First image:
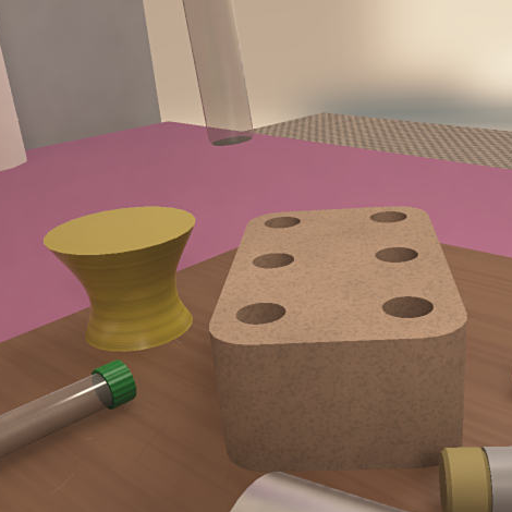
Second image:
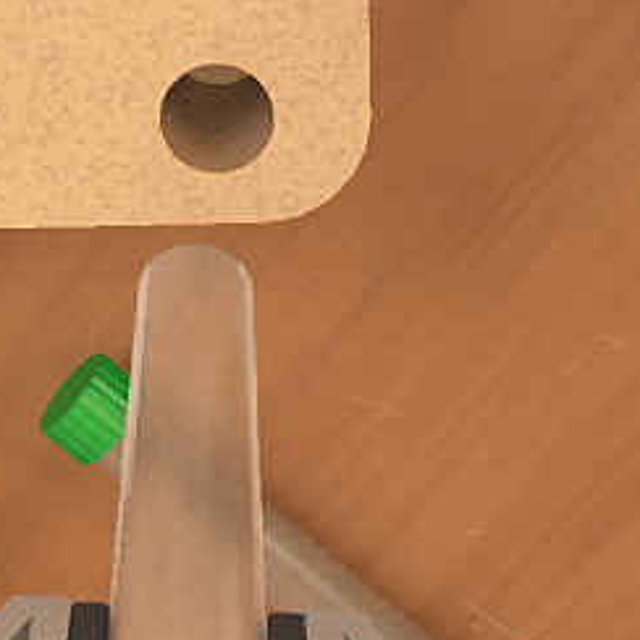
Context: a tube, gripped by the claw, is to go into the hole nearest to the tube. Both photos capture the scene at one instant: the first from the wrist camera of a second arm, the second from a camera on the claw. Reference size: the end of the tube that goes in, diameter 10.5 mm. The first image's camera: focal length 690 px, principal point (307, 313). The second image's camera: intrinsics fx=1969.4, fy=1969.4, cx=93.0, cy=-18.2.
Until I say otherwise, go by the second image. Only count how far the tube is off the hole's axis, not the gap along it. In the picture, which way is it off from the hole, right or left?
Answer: left

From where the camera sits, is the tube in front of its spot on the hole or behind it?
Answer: behind

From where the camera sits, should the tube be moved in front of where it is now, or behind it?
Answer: in front

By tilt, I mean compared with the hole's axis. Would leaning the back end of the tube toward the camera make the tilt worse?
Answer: No

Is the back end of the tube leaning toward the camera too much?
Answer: No

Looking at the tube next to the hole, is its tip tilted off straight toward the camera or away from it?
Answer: Its tip is tilted off toward the camera.
